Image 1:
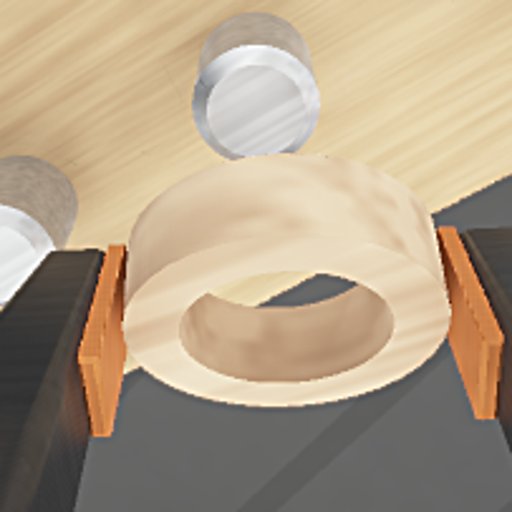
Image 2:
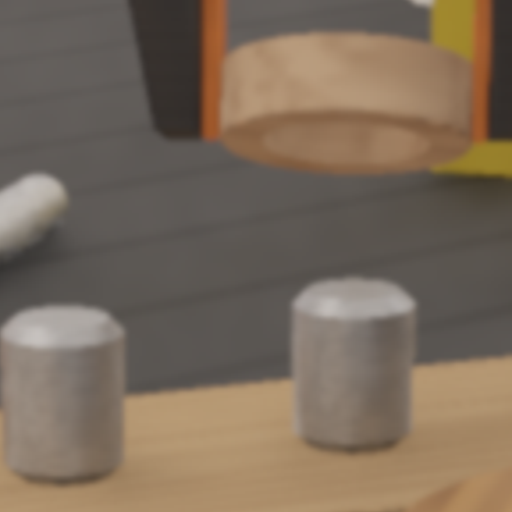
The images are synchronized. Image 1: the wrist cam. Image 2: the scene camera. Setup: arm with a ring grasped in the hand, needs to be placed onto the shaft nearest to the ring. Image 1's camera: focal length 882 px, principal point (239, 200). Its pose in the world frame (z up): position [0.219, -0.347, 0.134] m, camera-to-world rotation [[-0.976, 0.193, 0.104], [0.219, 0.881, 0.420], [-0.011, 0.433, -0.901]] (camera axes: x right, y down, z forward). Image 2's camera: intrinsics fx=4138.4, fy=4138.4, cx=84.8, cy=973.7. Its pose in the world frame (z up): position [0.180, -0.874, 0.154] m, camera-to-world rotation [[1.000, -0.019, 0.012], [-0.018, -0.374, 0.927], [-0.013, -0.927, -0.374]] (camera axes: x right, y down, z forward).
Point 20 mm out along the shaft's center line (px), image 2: (355, 144)
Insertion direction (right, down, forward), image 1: [0.01, -0.43, 0.90]
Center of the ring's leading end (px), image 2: (345, 143)
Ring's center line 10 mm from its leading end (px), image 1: (285, 328)
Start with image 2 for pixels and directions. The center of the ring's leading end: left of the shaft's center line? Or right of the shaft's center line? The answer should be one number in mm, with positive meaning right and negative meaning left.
-1
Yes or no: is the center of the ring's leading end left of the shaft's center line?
Yes
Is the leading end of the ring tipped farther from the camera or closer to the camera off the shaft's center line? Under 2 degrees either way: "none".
Closer
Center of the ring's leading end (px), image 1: (281, 254)
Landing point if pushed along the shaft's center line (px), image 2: (344, 272)
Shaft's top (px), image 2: (354, 289)
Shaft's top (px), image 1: (255, 112)
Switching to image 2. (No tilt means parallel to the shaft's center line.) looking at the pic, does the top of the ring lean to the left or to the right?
right
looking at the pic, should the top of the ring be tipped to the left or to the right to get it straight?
left
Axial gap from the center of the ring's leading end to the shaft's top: 18 mm
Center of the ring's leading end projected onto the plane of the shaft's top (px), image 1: (276, 188)
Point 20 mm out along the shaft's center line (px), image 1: (257, 175)
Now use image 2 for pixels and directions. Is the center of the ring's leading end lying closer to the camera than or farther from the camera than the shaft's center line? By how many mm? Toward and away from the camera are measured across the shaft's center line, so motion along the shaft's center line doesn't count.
Farther, 11 mm
